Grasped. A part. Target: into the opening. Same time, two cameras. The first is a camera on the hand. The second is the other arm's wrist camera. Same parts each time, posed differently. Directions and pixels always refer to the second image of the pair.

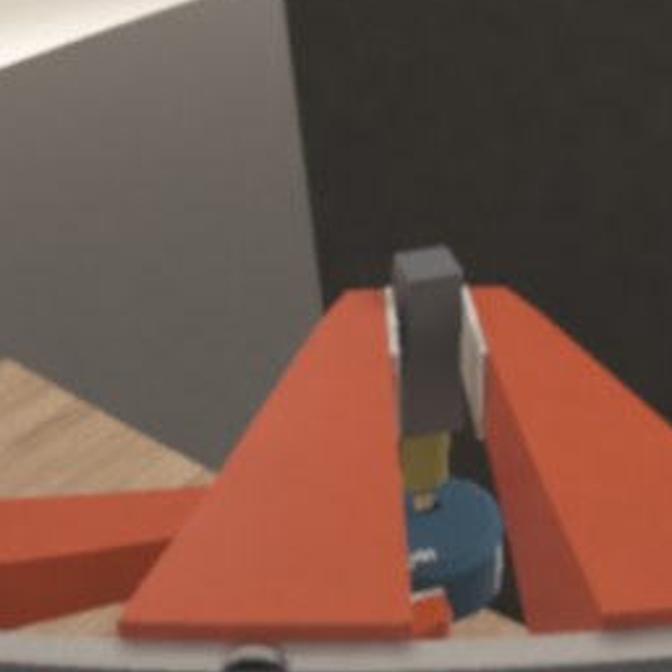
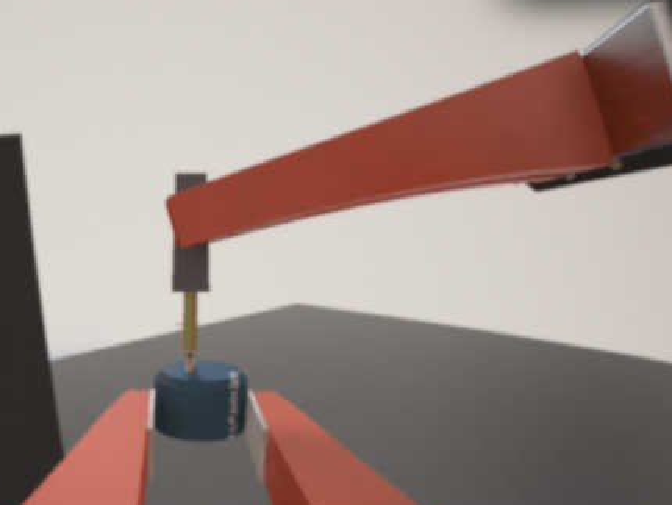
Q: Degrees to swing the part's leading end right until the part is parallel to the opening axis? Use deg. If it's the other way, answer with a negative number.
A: 0

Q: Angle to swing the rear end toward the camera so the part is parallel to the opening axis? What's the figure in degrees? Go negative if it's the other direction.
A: 3

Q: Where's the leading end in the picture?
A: (189, 369)

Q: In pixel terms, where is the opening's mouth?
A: (191, 369)

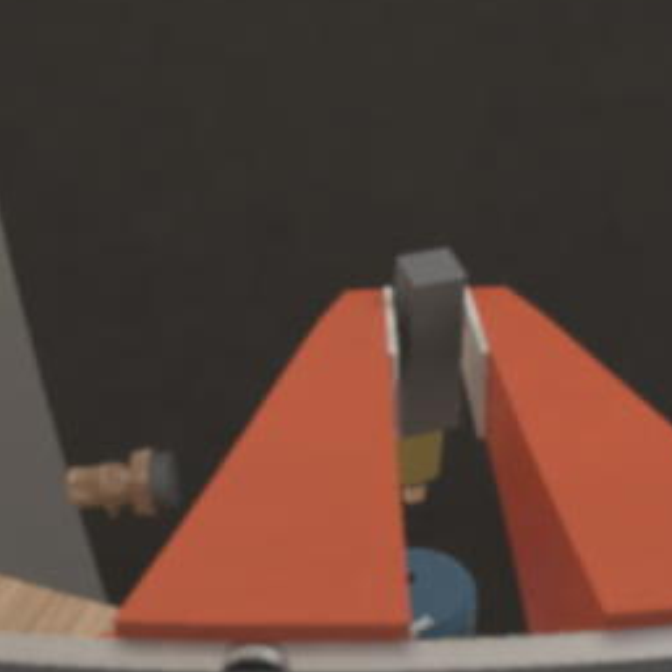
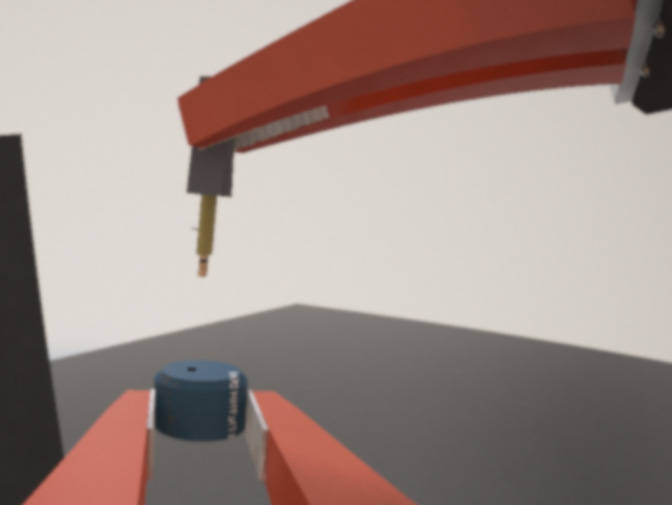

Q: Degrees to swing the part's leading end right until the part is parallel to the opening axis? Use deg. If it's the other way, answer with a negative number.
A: 4

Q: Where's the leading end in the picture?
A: (202, 276)

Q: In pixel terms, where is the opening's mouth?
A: (191, 369)
